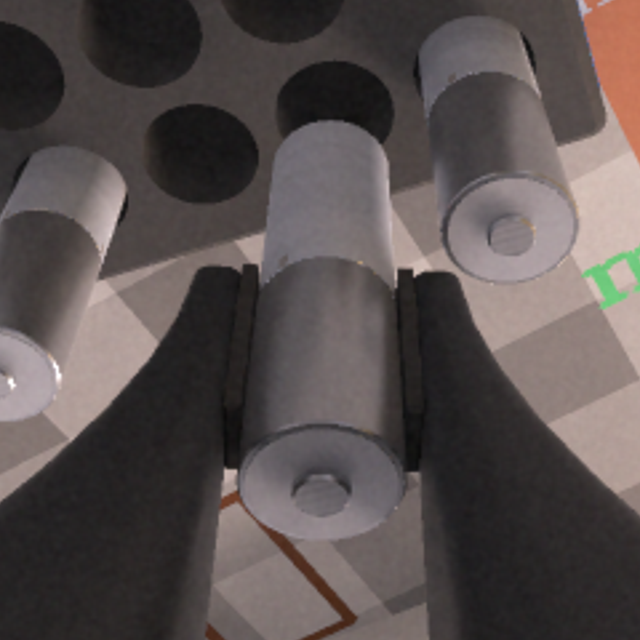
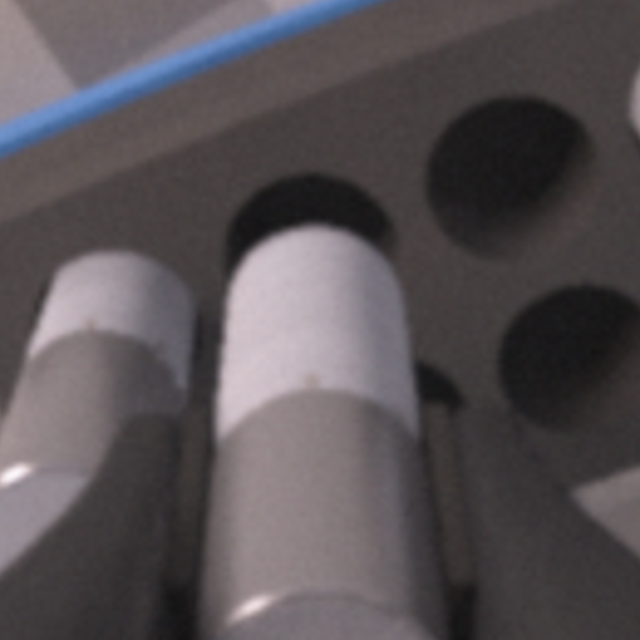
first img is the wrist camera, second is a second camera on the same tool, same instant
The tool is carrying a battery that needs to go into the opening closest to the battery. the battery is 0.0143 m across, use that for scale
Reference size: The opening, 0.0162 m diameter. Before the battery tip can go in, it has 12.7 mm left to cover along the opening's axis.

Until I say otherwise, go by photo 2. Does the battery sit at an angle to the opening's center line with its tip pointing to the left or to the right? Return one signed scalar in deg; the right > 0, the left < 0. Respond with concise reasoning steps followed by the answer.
Tip at [315, 306]
30 mm back along its center line: [319, 499]
If it were straight, that would be at [320, 499]
The difference has a component of 1.4 px to the left
At about 15.3 px/mm, that's 1.4 / 15.3 = 0.1 mm
Its rear end leans asin(0.1 / 30) = 0° that way
=> 0
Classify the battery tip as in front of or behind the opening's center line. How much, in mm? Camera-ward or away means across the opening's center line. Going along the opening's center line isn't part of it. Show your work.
Photo 2: tip at [315, 306], opening at [311, 256]
Photo 1: tip at [330, 168], opening at [334, 114]
Let g be the gap along the axis, d the offset away from photo 2's camera, and s the offset to the right in photo 2
s ≈ 0.3 mm
In photo 2 it looks 4.2 mm out along the axis: 0.39 g + 0.92 d = 4.2
In photo 1 it looks 6.8 mm out along the axis: 0.49 g - 0.87 d = 6.8
Solving: g = 12.5 mm, d = -0.8 mm
=> in front, 0.8 mm
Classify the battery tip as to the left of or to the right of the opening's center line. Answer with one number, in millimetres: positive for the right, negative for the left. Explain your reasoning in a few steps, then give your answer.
Tip at [315, 306], opening at [311, 256]
Gap along the axis ≈ 12.7 mm
Pushed straight in, it lands at [313, 248]
Its miss has a component of 3.0 px to the right
Scale that way ≈ 10.98 px/mm
Offset = 3.0 / 10.98 = 0.3 mm
=> 0.3
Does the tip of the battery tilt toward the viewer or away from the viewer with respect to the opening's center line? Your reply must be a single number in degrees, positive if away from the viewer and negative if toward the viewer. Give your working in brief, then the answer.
If it were straight, the battery would be seen about 25° from end-on
It's seen about 25° from end-on
Its rear end leans 25 - 25 = 0°
=> 0
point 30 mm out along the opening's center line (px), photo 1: [330, 246]
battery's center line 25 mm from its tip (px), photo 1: [327, 295]
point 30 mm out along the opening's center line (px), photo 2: [314, 415]
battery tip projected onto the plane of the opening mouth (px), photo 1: [332, 119]
